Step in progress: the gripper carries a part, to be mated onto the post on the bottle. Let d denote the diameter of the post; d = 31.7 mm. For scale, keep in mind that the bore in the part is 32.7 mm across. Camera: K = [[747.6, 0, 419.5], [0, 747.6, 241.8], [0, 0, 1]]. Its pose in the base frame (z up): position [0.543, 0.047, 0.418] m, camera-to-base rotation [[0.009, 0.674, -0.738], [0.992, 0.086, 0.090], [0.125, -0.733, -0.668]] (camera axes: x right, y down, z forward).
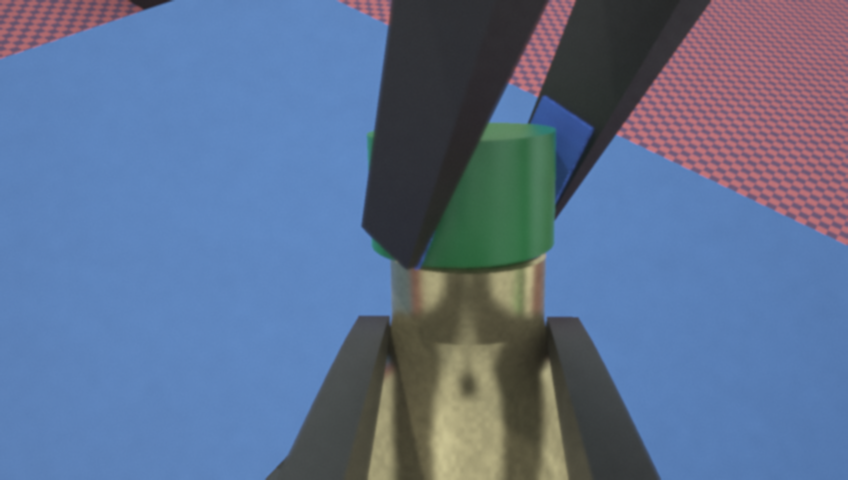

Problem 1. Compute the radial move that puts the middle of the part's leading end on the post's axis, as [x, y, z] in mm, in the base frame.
[-4.9, 1.7, -2.5]

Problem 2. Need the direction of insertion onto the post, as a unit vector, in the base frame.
[0.48, 0.12, -0.87]

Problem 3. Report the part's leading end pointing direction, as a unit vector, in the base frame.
[0.47, 0.13, -0.87]

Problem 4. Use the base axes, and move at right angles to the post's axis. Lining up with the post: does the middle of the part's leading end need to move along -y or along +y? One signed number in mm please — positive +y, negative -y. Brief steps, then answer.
Move right ≈ 1.0 mm, along [0.05, 0.98, 0.17]
Move to the far side ≈ 5.7 mm, along [-0.87, 0.13, -0.47]
y: 1.0 × 0.98 + 5.7 × 0.13 = 1.7 mm
So: +1.7

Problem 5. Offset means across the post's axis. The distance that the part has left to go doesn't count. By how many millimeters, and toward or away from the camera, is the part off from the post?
5.7 mm toward the camera.

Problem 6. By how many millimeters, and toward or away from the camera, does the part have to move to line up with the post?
5.7 mm away from the camera.

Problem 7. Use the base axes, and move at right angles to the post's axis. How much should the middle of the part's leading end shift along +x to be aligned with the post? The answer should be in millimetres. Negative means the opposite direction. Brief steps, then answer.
Move right ≈ 1.0 mm, along [0.05, 0.98, 0.17]
Move to the far side ≈ 5.7 mm, along [-0.87, 0.13, -0.47]
x: 1.0 × 0.05 + 5.7 × -0.87 = -4.9 mm
So: -4.9
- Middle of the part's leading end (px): (462, 243)
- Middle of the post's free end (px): (467, 249)
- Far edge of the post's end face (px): (467, 233)
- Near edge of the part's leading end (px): (462, 268)
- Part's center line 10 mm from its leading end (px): (461, 192)
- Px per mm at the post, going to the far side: 1.2
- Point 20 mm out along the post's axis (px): (467, 151)
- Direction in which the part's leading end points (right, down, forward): [0.03, 0.97, 0.24]
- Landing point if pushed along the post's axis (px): (462, 256)
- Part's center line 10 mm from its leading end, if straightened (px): (462, 192)
